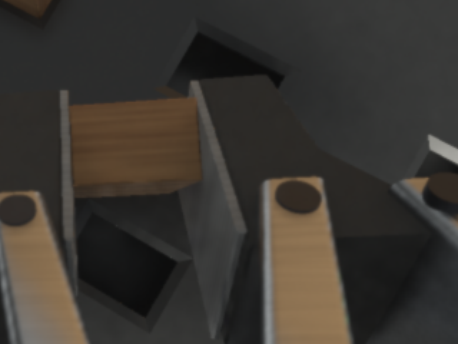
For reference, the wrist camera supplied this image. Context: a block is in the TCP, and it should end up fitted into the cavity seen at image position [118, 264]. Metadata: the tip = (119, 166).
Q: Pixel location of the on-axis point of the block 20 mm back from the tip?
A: (127, 152)
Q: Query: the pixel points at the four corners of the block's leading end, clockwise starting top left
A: (71, 139), (164, 134), (168, 193), (74, 198)
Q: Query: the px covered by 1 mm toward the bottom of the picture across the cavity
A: 5.3
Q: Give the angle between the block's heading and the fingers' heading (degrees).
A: 49
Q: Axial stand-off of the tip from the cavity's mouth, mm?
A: Hard to tell when looking along the axis: roughly 0 to 12 mm. A side view would settle it.
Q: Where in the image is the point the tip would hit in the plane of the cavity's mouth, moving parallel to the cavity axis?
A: (118, 167)
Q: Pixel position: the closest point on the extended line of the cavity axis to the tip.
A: (119, 265)
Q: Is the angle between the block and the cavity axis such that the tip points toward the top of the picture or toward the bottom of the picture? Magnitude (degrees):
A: 0 degrees
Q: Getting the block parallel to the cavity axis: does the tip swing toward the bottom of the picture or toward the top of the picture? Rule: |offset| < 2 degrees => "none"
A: none
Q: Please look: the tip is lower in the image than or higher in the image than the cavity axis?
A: Higher
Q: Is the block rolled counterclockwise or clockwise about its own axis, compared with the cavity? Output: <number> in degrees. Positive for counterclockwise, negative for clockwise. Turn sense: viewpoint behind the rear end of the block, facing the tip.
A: 33
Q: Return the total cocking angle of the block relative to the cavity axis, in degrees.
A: 0
